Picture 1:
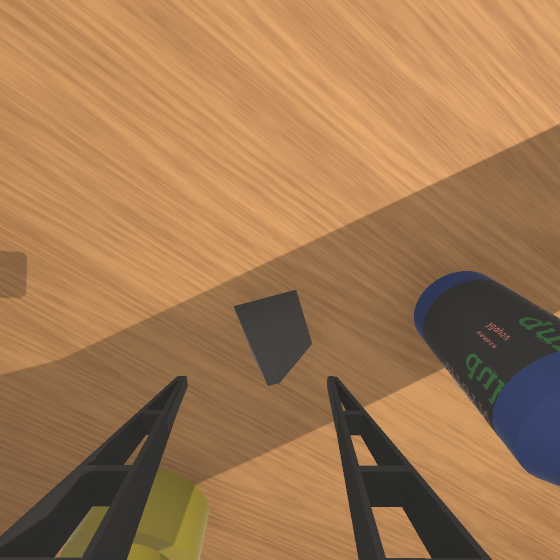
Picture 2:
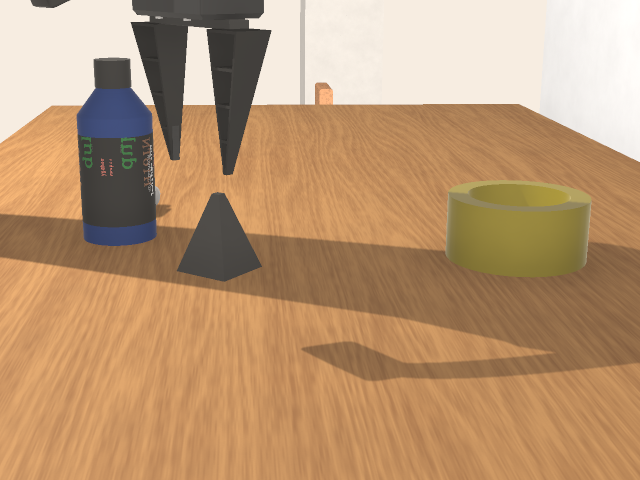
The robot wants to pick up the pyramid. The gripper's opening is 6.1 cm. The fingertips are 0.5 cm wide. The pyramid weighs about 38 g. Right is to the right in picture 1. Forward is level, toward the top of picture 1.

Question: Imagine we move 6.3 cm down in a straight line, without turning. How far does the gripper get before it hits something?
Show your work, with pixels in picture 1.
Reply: Path of the gripper's tip: (257, 381) to (264, 313)
Height above the table: 7.8 cm to 1.6 cm
Nothing is in the way.
Answer: All the way
